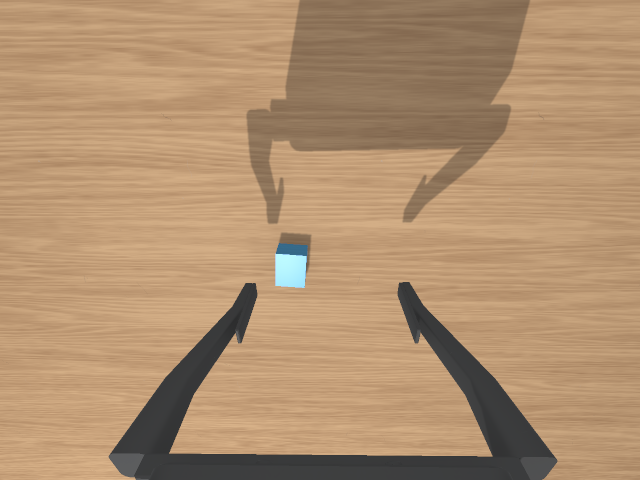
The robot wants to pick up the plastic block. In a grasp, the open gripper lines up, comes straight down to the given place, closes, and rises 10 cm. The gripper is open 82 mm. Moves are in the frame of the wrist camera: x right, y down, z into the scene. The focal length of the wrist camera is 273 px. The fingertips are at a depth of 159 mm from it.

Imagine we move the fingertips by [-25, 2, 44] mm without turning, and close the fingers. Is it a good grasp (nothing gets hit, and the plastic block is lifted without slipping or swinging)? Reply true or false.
true

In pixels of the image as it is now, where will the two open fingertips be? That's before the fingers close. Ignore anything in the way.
[236, 280] and [346, 280]
